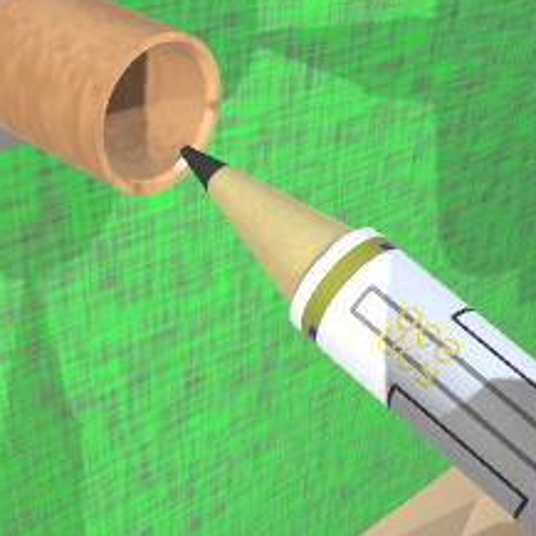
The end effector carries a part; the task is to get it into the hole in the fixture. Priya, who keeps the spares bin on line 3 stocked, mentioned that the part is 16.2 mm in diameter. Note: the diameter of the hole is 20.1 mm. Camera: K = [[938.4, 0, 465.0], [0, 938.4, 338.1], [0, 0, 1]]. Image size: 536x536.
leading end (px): (184, 150)
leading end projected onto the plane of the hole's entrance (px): (135, 126)

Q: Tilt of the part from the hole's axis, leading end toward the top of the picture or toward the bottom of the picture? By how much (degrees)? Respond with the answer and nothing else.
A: up, 13°

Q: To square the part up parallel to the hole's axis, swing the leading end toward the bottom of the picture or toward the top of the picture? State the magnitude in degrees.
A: down, 13°

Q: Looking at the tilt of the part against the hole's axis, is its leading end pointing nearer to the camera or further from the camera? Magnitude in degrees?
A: nearer, 3°

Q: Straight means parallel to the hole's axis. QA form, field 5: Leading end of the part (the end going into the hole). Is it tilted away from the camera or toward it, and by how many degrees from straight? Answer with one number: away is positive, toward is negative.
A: -3°

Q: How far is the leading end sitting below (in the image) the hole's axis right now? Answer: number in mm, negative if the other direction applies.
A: 3
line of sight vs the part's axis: 57°
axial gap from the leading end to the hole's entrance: 9 mm

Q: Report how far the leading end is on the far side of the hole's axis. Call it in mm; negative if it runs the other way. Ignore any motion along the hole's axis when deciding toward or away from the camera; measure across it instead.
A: -4

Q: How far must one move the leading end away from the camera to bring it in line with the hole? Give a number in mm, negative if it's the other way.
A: 4
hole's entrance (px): (162, 116)
